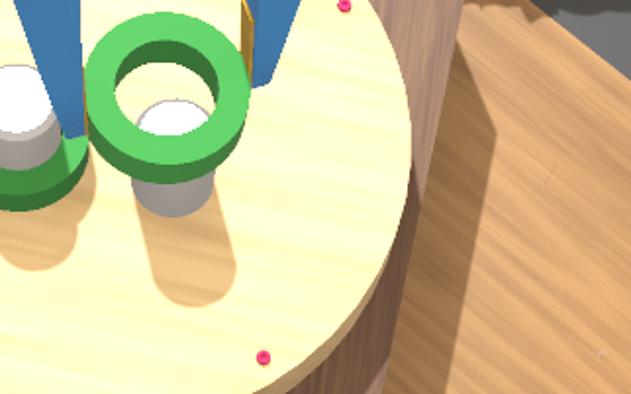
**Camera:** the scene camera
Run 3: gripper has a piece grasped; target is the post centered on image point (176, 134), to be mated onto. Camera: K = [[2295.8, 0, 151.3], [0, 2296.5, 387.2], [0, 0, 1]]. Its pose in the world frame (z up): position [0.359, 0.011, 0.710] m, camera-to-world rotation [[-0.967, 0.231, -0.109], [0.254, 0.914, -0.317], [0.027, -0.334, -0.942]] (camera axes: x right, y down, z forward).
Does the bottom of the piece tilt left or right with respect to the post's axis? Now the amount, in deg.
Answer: left, 2.2°

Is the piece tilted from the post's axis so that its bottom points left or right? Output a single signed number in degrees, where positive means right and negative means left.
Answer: -2.2

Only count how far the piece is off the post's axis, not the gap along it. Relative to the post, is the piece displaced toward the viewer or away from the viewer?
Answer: Toward the viewer

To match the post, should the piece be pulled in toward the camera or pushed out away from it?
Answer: Pushed out

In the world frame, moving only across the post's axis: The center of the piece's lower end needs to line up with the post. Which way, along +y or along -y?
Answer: -y

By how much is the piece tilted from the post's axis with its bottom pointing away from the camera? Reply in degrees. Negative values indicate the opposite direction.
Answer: 0.5

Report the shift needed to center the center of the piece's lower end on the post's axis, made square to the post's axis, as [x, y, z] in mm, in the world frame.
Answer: [-12.1, -23.1, 0.0]

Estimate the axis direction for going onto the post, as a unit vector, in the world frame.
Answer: [0.00, 0.00, -1.00]

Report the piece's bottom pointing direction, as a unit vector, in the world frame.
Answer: [0.03, -0.02, -1.00]
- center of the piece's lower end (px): (163, 108)
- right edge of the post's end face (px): (212, 137)
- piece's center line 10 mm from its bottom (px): (166, 91)
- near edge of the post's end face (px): (173, 167)
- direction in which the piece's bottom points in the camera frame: [-0.06, 0.32, 0.94]
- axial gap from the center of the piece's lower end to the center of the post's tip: 67.7 mm
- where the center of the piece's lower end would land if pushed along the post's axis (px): (156, 214)
